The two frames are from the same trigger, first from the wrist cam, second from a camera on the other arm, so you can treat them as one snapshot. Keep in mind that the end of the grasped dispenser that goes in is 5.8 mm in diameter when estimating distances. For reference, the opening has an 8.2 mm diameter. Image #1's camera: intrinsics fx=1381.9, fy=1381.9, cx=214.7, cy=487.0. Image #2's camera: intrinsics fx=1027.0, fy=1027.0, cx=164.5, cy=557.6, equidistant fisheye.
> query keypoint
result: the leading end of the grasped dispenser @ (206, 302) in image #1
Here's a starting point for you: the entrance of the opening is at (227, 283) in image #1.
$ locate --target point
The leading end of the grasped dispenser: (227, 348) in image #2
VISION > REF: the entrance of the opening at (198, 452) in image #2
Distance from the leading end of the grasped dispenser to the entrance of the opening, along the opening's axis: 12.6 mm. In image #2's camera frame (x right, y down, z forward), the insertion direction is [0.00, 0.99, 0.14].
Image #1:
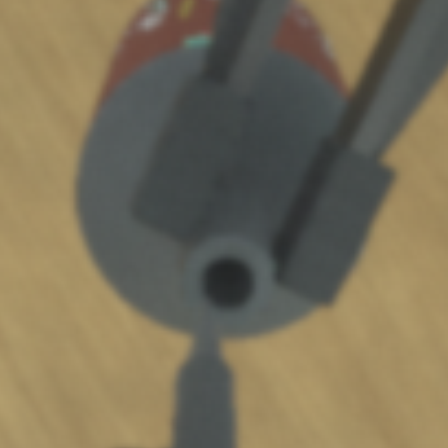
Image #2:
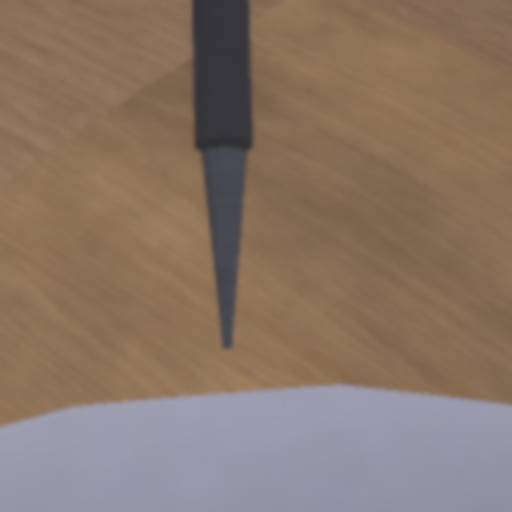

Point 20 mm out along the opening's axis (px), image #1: (228, 334)
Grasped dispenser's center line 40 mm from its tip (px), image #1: (203, 436)
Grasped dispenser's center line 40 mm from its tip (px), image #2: (221, 39)
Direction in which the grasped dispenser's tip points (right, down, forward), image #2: [0.01, 0.99, 0.11]
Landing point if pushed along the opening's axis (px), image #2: (227, 453)
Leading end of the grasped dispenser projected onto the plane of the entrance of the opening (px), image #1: (206, 271)
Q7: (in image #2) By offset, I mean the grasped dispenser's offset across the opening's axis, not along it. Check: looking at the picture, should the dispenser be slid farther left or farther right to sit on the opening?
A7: Farther left
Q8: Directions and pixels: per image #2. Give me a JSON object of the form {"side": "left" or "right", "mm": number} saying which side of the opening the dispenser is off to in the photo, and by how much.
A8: {"side": "right", "mm": 3.5}
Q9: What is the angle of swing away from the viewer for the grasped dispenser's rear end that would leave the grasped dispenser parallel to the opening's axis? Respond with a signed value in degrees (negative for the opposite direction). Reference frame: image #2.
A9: -1
